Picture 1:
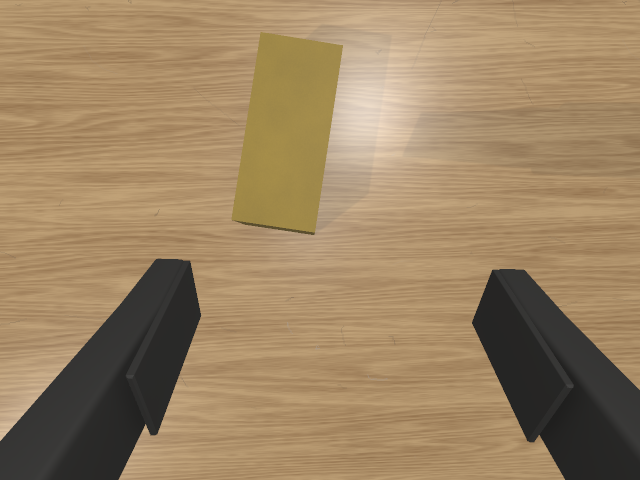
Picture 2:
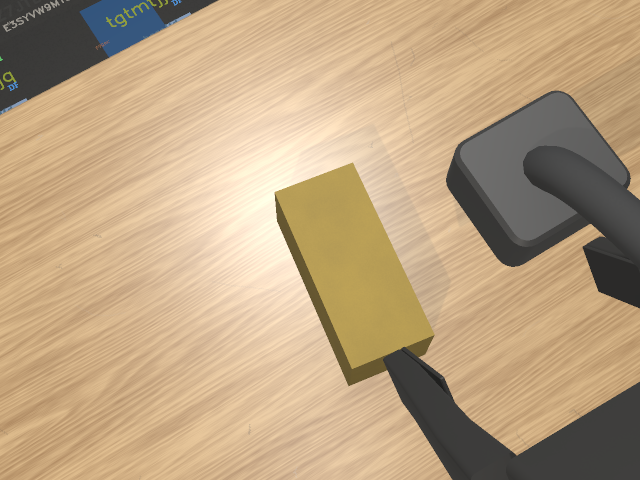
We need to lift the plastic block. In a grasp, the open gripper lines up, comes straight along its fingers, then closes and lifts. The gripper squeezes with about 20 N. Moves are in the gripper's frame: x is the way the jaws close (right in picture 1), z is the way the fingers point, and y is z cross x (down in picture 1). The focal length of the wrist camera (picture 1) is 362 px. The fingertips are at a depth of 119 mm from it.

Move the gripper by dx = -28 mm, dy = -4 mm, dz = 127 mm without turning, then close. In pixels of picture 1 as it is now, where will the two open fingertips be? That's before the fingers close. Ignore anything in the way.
(208, 143) and (361, 149)

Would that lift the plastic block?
Yes

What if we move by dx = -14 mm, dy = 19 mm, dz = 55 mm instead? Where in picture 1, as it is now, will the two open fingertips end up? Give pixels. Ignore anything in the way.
(205, 241) and (399, 247)

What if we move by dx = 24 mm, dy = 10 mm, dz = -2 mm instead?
(270, 317) and (543, 324)

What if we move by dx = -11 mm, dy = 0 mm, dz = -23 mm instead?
(130, 345) and (471, 353)

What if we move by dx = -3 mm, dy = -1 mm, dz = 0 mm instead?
(187, 287) and (472, 295)

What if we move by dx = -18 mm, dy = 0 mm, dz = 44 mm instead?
(182, 219) and (401, 226)

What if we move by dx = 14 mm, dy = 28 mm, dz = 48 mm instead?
(261, 267) and (455, 272)

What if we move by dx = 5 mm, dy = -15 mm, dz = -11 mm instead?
(193, 275) and (527, 284)

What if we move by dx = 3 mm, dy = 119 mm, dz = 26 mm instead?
(247, 416) and (410, 420)
